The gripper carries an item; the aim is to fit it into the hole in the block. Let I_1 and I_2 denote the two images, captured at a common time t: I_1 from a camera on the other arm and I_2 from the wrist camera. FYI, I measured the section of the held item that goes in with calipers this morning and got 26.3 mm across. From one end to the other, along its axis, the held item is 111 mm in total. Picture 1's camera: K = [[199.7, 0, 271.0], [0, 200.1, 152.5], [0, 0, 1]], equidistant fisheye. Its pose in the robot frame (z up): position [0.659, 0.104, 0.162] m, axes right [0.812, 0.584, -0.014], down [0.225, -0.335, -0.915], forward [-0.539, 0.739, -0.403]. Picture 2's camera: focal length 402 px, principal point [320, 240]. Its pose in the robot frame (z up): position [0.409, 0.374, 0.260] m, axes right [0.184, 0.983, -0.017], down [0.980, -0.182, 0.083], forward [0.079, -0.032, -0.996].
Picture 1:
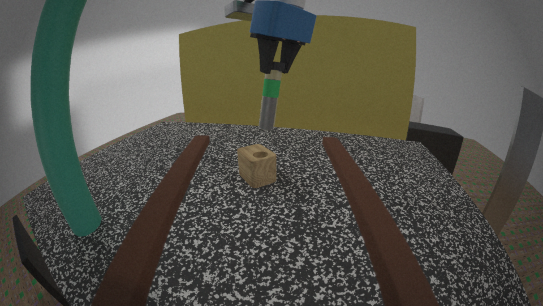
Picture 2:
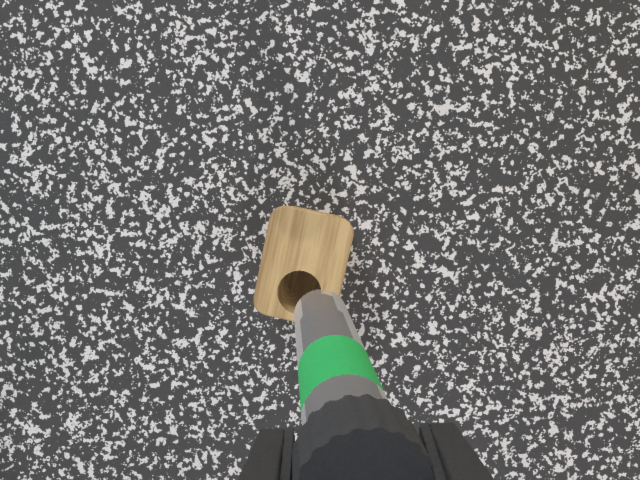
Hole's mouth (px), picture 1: [260, 154]
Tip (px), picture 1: [266, 128]
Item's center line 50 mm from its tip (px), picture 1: [269, 99]
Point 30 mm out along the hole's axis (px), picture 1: [259, 138]
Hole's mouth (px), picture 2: [299, 292]
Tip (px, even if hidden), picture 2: [320, 314]
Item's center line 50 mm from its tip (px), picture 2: [332, 362]
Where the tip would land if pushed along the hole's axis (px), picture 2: [321, 294]
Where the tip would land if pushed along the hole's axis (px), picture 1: [266, 152]
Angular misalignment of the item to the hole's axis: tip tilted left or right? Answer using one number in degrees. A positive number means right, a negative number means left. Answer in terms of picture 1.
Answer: -8
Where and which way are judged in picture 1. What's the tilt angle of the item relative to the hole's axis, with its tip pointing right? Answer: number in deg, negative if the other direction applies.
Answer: -8
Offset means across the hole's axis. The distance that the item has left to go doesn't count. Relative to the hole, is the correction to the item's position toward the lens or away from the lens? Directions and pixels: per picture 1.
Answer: Toward the lens
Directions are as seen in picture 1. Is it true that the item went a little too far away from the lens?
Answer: Yes
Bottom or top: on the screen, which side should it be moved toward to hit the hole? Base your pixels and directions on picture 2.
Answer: top
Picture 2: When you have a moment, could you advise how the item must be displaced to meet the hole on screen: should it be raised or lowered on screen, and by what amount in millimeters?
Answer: Raised, 1.2 mm
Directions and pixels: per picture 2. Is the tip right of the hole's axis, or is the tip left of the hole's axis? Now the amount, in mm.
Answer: Right, 13.5 mm
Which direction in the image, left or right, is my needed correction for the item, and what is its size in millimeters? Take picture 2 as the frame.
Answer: Left, 13.5 mm
